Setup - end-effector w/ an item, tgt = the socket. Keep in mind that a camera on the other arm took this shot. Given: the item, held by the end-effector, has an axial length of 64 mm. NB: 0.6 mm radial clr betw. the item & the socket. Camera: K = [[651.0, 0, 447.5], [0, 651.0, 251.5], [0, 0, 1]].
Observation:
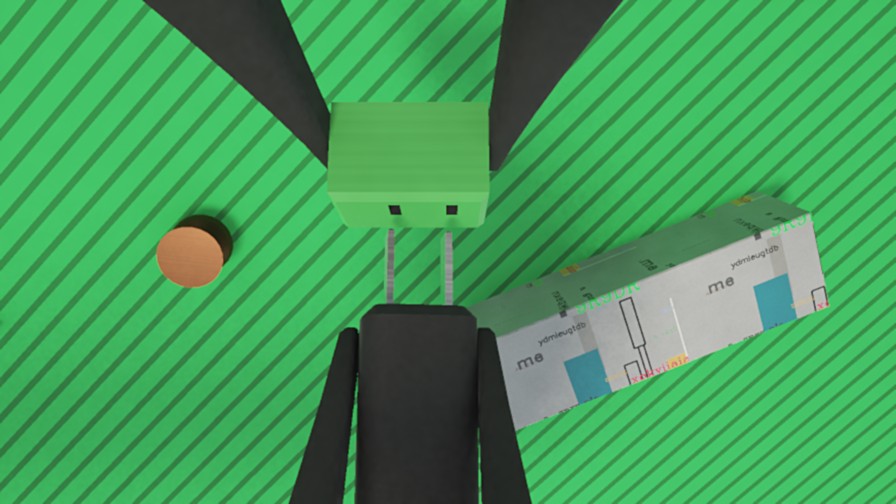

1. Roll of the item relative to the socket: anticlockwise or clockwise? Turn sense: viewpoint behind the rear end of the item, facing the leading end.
clockwise
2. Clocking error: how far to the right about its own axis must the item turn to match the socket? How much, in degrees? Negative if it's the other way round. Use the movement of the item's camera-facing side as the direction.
-11
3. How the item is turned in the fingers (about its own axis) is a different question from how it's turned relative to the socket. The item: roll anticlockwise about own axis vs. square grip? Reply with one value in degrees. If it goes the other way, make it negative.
-11
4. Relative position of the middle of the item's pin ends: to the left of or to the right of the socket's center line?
left
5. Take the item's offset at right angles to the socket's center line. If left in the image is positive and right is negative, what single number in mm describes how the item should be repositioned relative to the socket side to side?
-1.1 mm
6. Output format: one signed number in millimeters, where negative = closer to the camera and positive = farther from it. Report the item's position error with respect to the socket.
1.2
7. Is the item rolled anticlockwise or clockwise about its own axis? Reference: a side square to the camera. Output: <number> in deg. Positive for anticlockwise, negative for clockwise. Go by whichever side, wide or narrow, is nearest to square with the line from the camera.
-8
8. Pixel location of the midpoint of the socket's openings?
x=423, y=210
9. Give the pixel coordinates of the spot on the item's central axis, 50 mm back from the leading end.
x=416, y=468
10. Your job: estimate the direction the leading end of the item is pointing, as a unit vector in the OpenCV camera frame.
[0.00, -0.97, 0.23]
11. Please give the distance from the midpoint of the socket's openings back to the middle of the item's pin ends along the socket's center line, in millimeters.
5.0 mm
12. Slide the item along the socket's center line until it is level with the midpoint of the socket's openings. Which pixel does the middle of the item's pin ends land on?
x=418, y=211
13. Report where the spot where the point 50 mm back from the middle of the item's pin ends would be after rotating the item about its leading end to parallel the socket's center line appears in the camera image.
x=415, y=468
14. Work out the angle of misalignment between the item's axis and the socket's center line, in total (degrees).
1 degree
